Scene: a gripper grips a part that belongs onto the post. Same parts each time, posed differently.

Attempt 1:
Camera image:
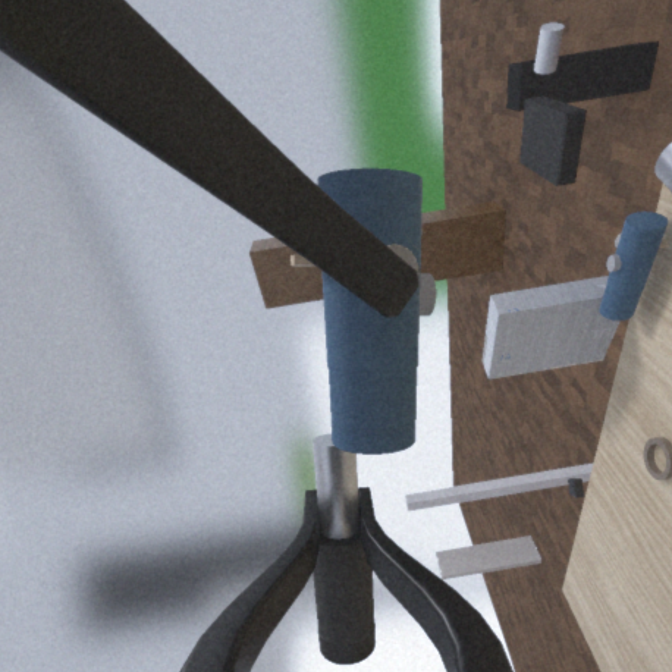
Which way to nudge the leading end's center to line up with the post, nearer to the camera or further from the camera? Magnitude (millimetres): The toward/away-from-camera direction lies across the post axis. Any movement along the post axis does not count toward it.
Further, 7.6 mm
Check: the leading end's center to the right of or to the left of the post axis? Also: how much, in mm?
Right, 9.9 mm
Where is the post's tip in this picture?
(334, 439)

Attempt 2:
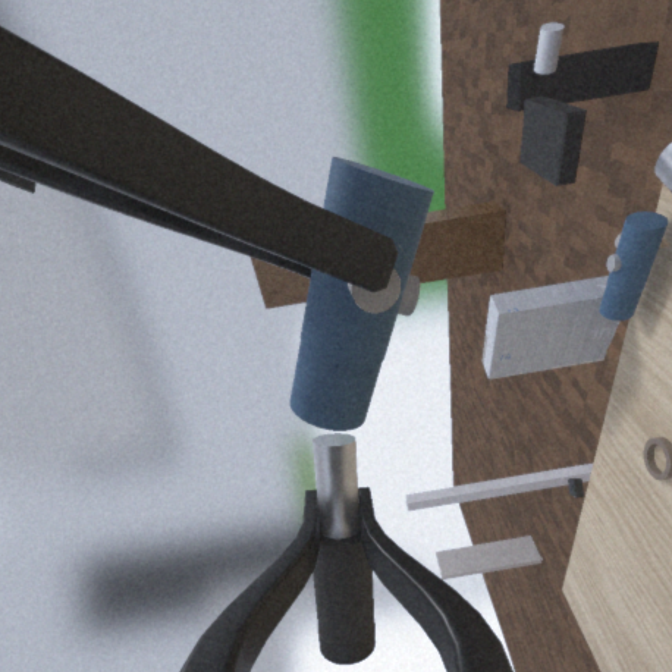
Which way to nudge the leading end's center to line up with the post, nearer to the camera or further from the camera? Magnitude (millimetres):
Nearer, 5.3 mm
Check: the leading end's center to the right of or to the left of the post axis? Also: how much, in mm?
Left, 1.1 mm
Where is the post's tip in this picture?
(334, 439)
